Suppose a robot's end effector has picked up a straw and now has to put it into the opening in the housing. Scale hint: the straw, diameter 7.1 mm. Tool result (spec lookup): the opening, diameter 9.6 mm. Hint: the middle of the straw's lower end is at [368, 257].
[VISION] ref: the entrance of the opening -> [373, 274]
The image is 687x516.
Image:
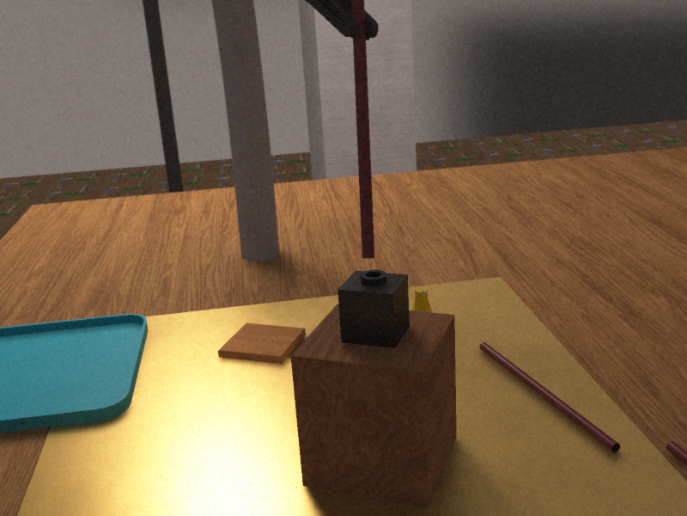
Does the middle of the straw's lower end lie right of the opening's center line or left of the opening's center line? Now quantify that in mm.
Left, 2.4 mm
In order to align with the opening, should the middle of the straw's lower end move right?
Yes
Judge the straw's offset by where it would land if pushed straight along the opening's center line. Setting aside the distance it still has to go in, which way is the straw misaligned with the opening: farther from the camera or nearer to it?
Nearer
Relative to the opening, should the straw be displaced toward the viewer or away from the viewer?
Away from the viewer
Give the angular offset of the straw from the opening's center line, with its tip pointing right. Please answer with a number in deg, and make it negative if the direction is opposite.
-0.7
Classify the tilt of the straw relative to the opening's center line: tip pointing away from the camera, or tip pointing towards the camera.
Towards
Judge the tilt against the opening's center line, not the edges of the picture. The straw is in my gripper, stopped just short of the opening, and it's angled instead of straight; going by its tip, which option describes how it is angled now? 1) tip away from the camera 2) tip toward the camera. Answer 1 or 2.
2
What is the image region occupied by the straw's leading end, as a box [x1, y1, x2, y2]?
[362, 256, 374, 258]
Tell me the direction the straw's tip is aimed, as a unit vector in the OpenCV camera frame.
[0.04, 0.99, 0.12]
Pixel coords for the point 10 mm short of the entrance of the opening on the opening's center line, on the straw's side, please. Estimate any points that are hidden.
[372, 258]
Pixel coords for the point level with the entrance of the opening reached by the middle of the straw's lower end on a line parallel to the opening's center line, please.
[370, 290]
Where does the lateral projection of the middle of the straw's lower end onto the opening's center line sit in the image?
[371, 243]
